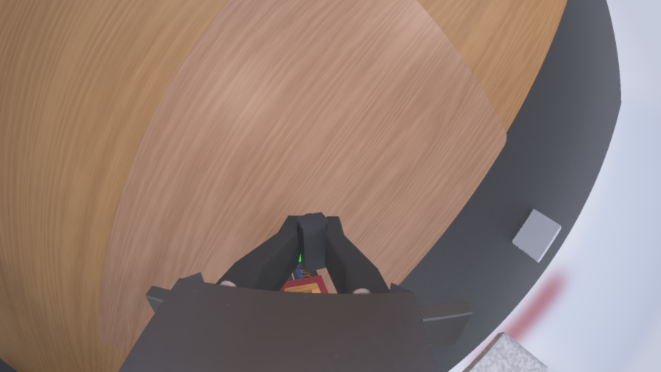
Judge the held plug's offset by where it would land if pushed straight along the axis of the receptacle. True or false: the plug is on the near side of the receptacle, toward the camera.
True
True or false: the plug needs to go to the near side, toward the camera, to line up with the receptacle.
False
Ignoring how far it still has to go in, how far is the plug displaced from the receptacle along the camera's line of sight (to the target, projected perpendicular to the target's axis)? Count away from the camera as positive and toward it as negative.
-3.3 mm
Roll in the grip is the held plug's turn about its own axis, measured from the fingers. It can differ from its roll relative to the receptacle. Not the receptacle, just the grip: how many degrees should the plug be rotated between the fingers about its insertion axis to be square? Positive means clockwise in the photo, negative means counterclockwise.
24°
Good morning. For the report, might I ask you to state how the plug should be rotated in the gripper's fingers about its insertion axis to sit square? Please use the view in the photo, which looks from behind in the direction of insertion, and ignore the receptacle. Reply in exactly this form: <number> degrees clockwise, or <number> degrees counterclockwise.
24 degrees clockwise
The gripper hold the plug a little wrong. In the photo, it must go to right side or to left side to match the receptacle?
Left side
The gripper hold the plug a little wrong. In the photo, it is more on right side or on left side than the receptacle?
Right side
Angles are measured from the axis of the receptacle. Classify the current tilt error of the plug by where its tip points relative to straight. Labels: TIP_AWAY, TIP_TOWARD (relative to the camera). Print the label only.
TIP_TOWARD
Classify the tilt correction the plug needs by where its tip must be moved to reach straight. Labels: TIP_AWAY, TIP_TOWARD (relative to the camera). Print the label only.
TIP_AWAY
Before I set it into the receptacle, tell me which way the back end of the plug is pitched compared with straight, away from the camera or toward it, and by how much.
Away from the camera by 3°
